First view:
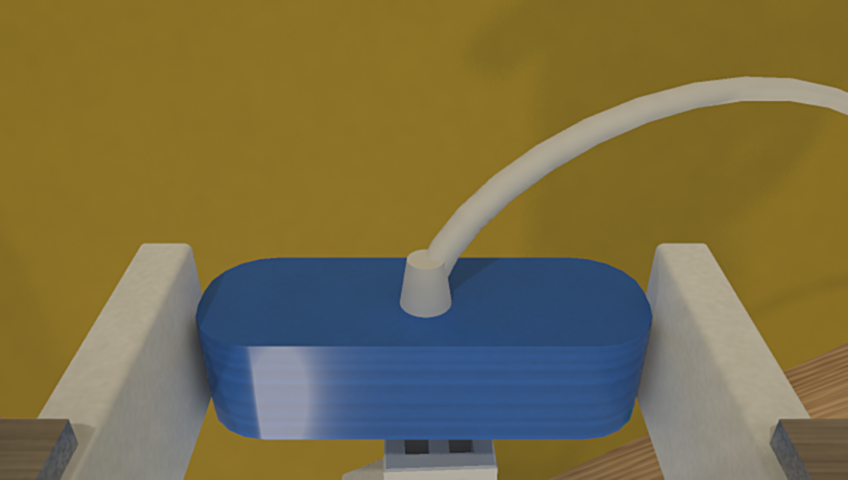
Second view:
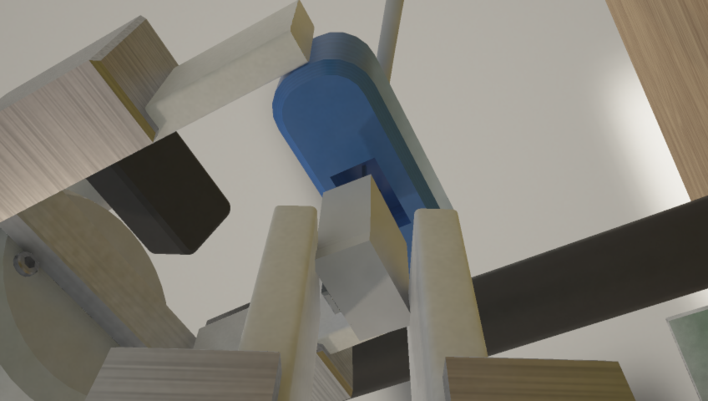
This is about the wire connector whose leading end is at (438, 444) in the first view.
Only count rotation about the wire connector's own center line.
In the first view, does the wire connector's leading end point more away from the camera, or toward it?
Toward

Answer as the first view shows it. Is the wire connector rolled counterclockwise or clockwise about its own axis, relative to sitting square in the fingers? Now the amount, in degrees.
25° clockwise

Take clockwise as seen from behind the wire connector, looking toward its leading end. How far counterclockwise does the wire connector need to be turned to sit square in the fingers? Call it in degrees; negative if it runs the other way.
-25

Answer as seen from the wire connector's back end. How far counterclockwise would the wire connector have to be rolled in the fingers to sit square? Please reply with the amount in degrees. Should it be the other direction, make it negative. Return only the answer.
-25

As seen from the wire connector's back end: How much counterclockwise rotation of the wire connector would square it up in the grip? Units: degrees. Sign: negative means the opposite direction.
-25
